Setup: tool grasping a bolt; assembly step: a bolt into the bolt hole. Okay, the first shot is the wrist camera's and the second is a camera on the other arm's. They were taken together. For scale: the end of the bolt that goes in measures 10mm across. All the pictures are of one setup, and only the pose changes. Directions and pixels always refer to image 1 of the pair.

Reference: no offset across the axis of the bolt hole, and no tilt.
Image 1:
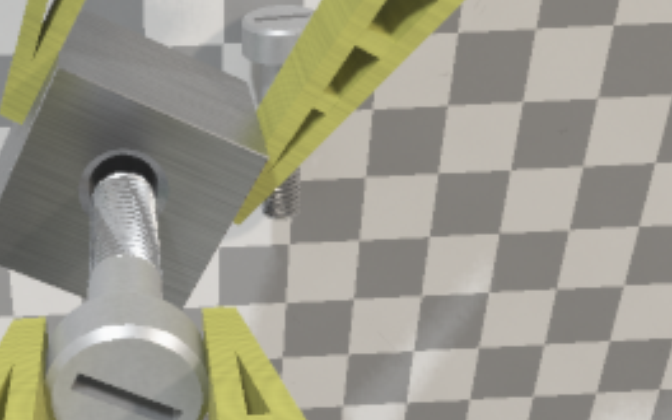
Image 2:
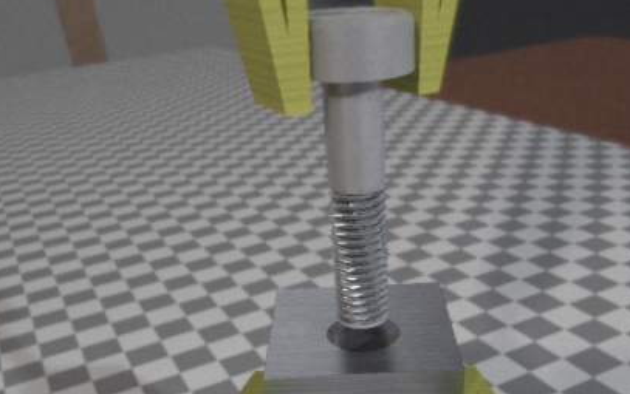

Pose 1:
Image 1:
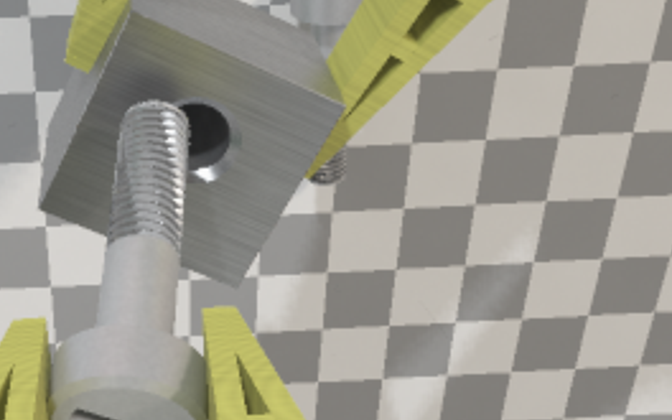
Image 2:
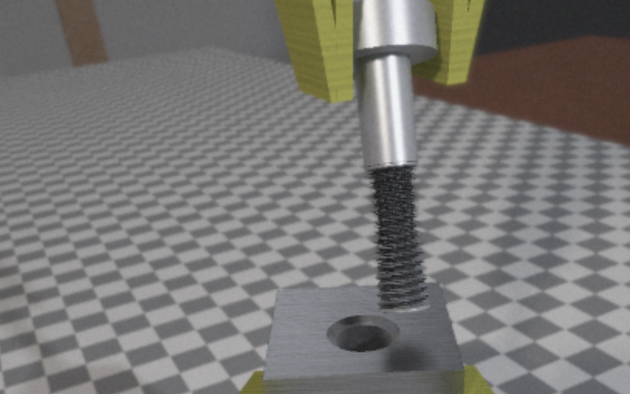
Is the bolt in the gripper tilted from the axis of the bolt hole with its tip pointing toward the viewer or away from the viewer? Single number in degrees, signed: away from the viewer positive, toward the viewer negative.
-19

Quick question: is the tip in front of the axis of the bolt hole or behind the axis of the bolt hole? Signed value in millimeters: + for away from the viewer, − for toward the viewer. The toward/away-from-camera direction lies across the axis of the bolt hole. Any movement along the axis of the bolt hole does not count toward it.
-5.8

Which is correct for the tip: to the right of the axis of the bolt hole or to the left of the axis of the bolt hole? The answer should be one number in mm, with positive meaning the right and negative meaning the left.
-5.4
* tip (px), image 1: (155,125)
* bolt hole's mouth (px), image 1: (194,141)
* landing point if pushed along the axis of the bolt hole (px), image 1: (154,110)

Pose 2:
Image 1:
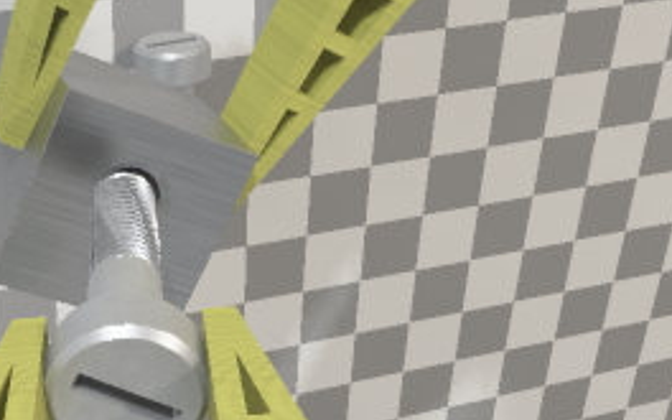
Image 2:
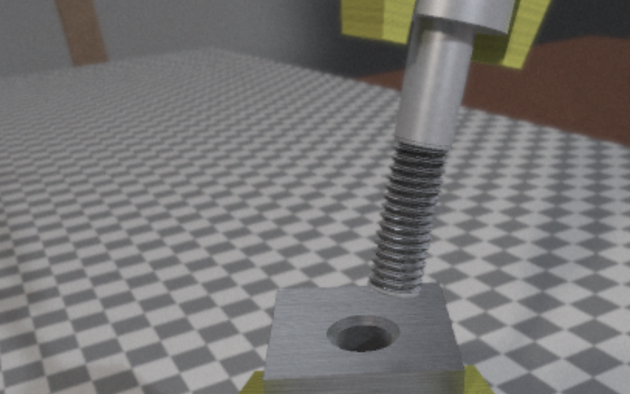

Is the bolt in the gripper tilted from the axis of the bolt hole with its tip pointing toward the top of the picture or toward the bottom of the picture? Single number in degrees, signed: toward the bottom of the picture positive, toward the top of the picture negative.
-3

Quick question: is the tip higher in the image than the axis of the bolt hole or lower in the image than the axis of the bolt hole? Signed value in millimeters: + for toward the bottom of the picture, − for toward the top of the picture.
-5.0

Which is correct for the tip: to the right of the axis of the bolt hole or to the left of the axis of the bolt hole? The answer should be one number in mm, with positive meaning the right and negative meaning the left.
-4.0
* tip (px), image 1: (123,200)
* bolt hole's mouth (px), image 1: (130,202)
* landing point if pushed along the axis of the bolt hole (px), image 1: (106,175)

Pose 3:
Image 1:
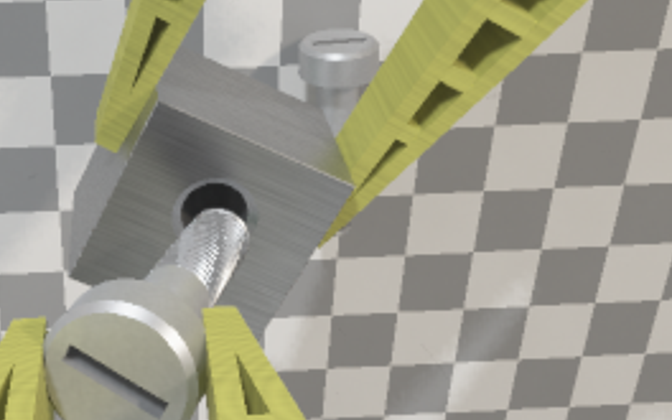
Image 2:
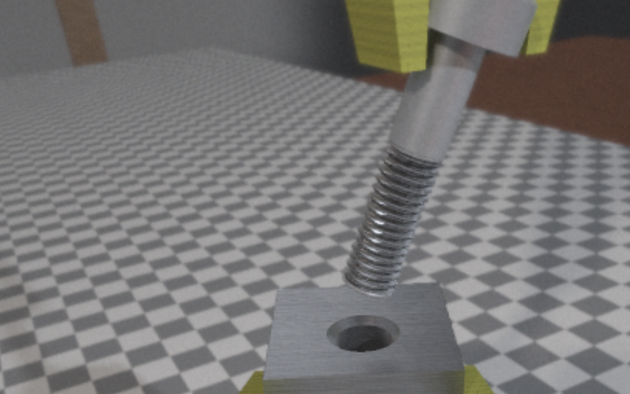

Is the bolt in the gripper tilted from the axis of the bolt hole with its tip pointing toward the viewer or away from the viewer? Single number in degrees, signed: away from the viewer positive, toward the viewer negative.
12

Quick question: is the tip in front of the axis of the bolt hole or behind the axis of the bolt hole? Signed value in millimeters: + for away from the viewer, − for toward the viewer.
-1.9
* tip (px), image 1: (219,238)
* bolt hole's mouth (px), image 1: (214,217)
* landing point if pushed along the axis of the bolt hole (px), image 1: (213,207)

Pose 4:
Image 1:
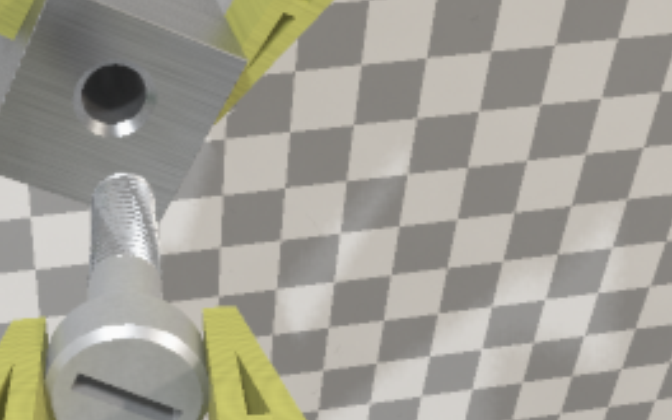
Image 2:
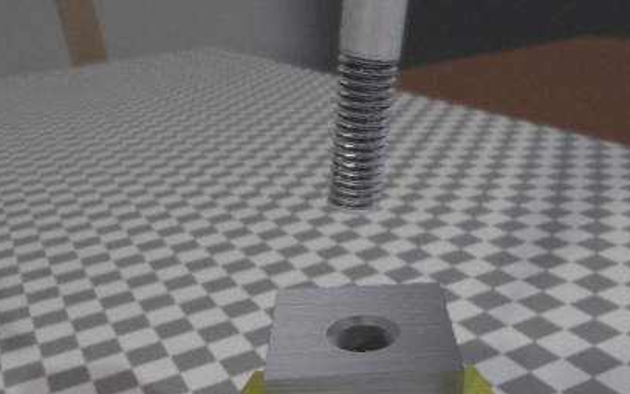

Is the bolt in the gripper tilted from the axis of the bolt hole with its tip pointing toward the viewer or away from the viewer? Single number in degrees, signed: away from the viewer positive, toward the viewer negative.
7

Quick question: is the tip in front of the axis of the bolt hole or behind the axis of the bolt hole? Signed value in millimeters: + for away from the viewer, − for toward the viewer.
5.1

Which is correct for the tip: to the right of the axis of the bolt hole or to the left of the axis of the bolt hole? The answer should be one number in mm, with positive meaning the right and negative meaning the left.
-2.9
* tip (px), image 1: (123,200)
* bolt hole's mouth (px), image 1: (115,98)
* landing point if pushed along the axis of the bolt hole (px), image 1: (105,129)

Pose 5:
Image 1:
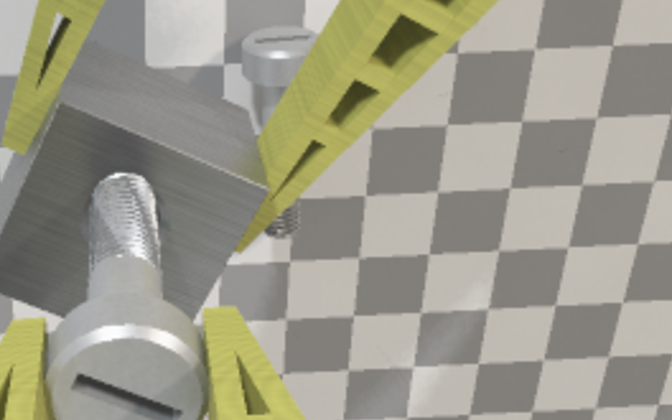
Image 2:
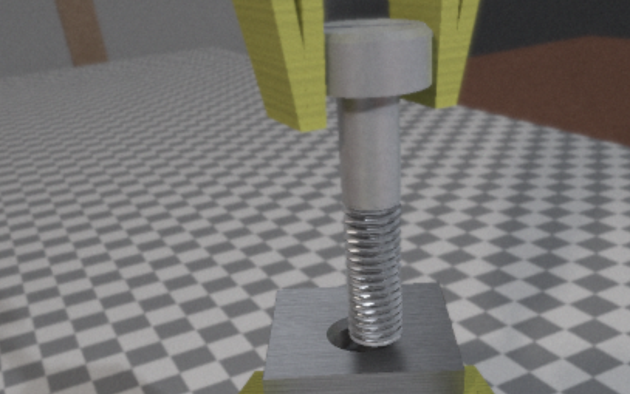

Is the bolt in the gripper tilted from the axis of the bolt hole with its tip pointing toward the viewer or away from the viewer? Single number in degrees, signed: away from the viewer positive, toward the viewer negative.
0

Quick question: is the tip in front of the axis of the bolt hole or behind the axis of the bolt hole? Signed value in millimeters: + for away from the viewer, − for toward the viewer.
-4.7

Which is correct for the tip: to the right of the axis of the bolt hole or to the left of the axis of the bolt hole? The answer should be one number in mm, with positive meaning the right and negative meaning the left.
-0.2
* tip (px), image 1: (123,200)
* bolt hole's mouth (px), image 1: (125,222)
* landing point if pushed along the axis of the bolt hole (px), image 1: (123,195)
